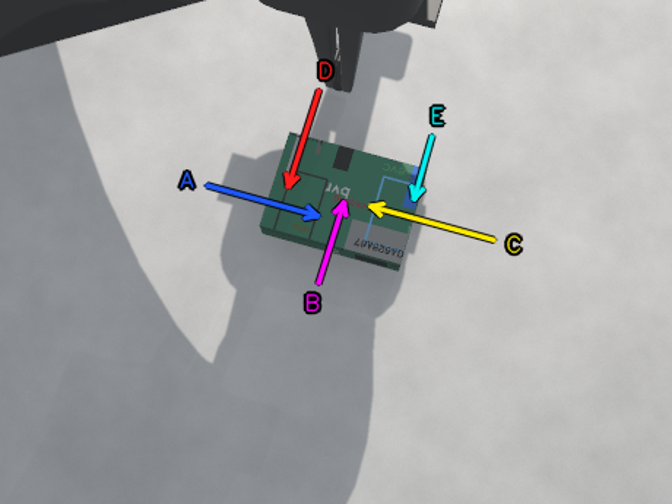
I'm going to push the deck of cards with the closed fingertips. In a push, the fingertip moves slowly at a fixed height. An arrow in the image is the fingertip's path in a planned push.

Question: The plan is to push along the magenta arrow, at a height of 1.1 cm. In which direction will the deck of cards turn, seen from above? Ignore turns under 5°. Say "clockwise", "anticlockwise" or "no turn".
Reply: no turn

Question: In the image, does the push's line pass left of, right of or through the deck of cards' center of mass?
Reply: Through it

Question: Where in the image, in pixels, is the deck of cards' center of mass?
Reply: (344, 201)

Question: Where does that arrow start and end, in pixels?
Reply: From (318, 283) to (343, 202)
